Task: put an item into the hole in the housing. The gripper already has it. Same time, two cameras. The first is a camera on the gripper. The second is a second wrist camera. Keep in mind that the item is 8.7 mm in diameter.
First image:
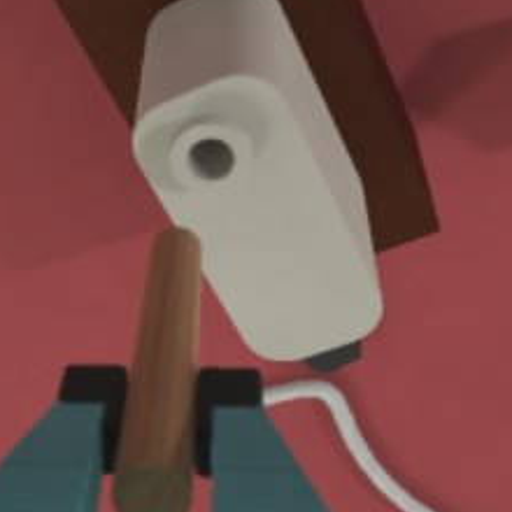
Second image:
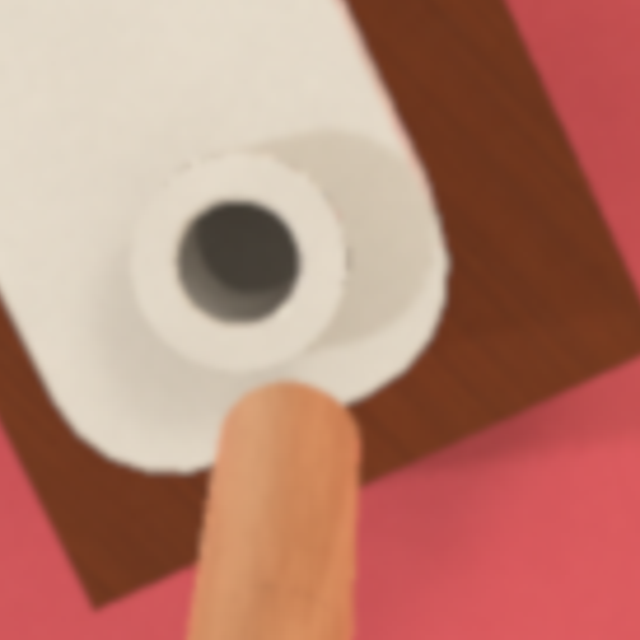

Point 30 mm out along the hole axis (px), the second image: (215, 304)
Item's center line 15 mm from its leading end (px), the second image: (278, 548)
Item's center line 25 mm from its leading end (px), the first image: (169, 316)
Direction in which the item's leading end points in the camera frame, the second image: [0.05, -0.44, 0.90]
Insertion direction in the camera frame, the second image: [0.04, -0.21, 0.98]
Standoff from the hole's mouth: 40.8 mm
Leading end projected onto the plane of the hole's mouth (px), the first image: (184, 126)
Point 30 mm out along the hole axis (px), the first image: (208, 250)
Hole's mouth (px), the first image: (210, 160)
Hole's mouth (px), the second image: (238, 263)
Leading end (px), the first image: (175, 251)
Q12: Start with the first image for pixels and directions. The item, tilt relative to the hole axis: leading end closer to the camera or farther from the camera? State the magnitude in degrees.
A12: 14.0° farther
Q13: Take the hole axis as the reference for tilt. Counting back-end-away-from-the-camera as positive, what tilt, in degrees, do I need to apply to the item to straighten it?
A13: 14.0 degrees
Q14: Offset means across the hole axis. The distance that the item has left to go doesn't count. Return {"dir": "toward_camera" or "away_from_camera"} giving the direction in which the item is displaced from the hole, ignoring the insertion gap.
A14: {"dir": "toward_camera"}
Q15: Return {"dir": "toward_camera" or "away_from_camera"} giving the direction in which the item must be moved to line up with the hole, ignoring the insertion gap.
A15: {"dir": "away_from_camera"}
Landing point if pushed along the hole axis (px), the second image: (306, 365)
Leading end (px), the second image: (288, 446)
